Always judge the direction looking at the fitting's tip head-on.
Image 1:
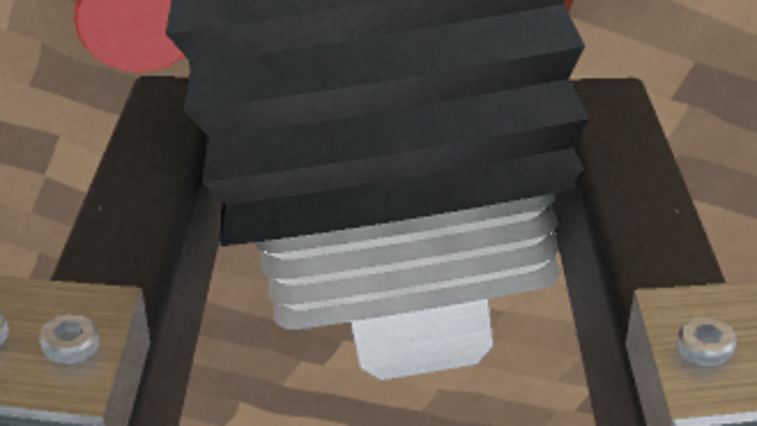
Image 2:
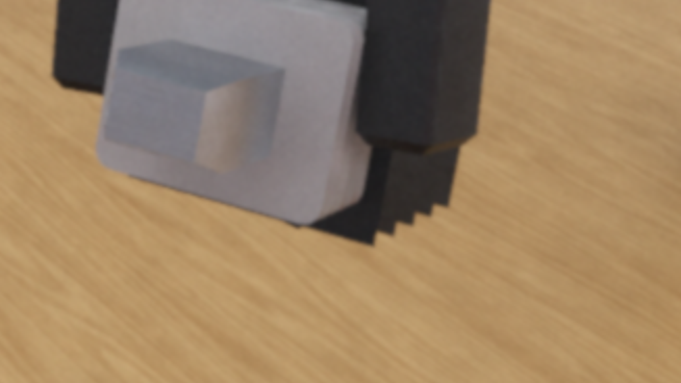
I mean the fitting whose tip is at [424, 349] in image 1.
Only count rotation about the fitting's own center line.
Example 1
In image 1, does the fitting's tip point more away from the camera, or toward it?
Away

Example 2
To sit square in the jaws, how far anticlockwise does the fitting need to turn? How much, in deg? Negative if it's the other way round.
6
